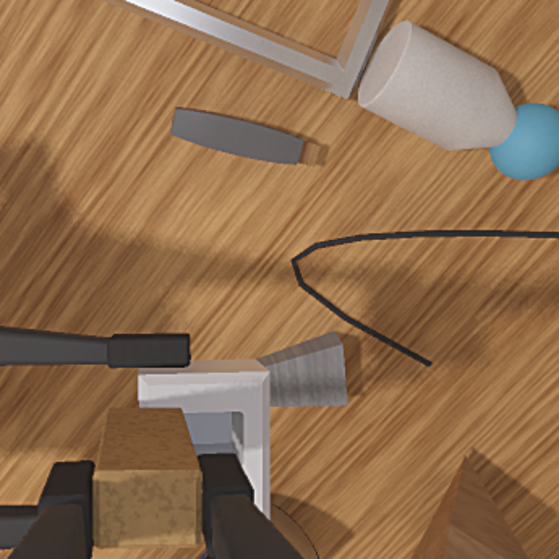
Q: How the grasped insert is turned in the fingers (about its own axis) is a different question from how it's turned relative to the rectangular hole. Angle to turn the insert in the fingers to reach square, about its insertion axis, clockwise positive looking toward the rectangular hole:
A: -2.9°

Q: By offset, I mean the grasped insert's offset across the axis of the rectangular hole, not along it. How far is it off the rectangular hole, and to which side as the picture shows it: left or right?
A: 11.2 mm to the left

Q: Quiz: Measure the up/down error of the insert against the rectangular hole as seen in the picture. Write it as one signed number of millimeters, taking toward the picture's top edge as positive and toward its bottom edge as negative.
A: +1.5 mm
